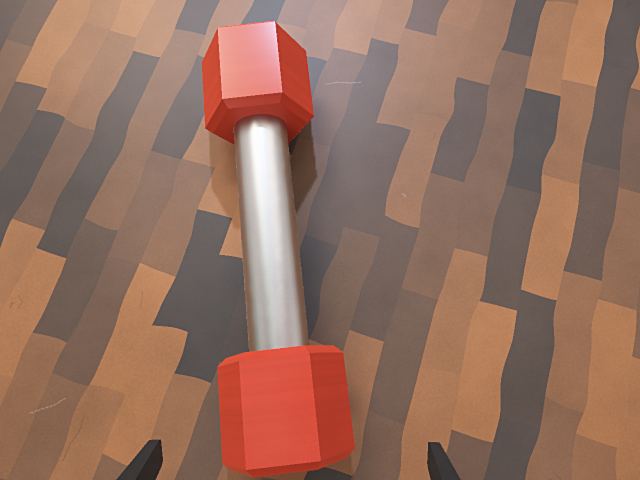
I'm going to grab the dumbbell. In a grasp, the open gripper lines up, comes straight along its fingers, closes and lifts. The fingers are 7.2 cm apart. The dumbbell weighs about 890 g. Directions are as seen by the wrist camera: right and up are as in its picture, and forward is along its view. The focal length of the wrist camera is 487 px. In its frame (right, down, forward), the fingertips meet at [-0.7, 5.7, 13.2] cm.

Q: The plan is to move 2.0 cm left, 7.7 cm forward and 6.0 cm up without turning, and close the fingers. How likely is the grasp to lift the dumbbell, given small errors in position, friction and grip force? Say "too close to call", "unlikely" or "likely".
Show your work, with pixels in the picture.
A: Open fingertips: [174, 232] and [341, 232]
Their height above the table: 2.0 cm
Way in: clear.
The fingers overlap it by 1.7 cm from their tips.
Width at the pads: 2.4 cm
Once gripped, the pads press on it about 5° from head-on.
Weight: about 890 g
Center of mass: [269, 232]
The pads can hold that.
Answer: likely

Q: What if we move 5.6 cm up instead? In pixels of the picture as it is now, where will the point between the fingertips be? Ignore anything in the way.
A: [294, 242]

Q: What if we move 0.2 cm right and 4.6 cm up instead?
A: [301, 279]
